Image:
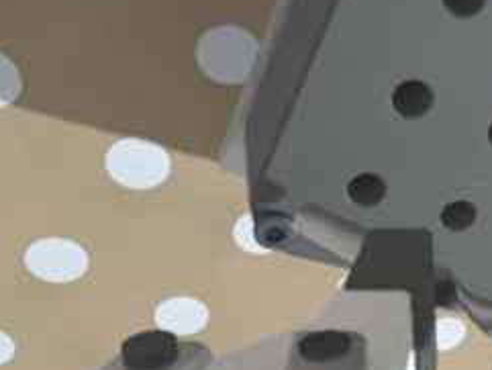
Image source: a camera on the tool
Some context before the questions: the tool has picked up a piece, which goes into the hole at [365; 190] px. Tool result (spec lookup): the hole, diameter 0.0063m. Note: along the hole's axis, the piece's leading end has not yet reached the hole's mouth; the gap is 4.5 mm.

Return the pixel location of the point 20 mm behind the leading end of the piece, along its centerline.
(383, 257)

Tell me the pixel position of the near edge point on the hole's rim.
(362, 174)

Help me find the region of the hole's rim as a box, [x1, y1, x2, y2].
[346, 174, 384, 206]

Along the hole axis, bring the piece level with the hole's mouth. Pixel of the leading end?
(305, 202)

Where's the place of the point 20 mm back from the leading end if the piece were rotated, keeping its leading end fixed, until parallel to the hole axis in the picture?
(322, 304)

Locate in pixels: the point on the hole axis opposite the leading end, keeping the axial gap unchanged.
(370, 206)

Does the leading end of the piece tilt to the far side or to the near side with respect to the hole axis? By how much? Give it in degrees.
far side, 11°

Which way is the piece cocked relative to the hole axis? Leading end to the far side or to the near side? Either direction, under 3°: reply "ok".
far side

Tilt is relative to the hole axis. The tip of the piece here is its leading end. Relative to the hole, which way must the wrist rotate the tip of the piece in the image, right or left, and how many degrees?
Right, 28 degrees
